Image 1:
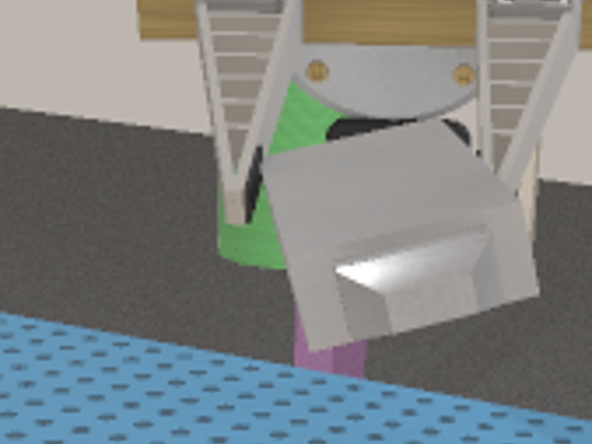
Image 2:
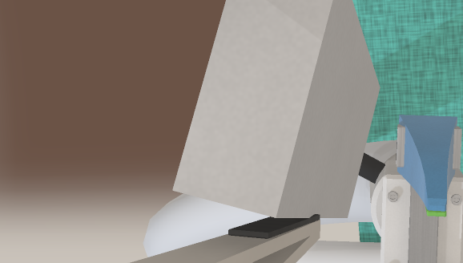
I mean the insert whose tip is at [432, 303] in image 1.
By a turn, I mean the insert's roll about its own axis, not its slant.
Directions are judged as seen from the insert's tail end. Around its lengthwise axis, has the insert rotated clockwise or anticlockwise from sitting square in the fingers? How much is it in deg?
clockwise, 13 degrees
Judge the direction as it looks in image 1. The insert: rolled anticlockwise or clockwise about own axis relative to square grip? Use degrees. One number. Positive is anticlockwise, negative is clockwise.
13
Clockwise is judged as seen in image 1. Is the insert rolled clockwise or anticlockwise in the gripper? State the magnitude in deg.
anticlockwise, 13 degrees
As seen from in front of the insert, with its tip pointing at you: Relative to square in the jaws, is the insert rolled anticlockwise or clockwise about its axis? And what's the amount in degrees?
anticlockwise, 13 degrees
